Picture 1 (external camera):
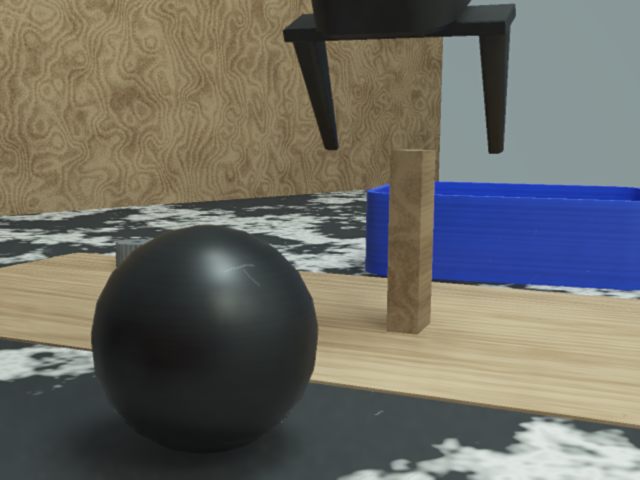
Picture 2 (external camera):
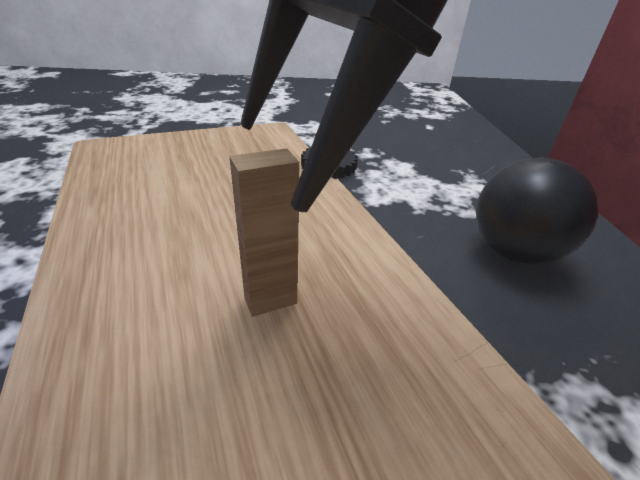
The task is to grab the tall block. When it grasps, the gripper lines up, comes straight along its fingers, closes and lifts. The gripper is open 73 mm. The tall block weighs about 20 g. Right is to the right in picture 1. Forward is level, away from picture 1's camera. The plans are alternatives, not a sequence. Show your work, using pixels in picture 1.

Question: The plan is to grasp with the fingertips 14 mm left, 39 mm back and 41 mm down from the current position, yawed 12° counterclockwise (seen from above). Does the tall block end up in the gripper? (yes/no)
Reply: Open fingertips: (300, 246) and (471, 252)
Their height above the table: 43 mm
Way in: clear.
Between the pads: nothing. They close 29 mm to the side of it.
Answer: no

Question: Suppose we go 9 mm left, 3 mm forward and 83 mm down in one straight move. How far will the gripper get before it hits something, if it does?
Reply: Path of the gripper's tip: (410, 150) to (386, 322)
Height above the table: 84 mm to 1 mm
After 60 mm, the body of the gripper hits the tall block at (390, 150).
Answer: About 60 mm

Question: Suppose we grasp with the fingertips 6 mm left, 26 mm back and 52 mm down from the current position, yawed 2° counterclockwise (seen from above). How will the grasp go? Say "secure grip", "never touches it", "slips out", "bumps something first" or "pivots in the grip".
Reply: Open fingertips: (324, 264) and (483, 276)
Their height above the table: 32 mm
Way in: clear.
Between the pads: nothing. They close 13 mm to the side of it.
Answer: never touches it

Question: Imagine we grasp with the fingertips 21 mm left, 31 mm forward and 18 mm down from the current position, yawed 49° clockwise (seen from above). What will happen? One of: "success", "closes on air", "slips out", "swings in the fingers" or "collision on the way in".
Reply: Open fingertips: (338, 180) and (389, 189)
Their height above the table: 66 mm
Way in: a finger hits the tall block at (390, 169).
Answer: collision on the way in
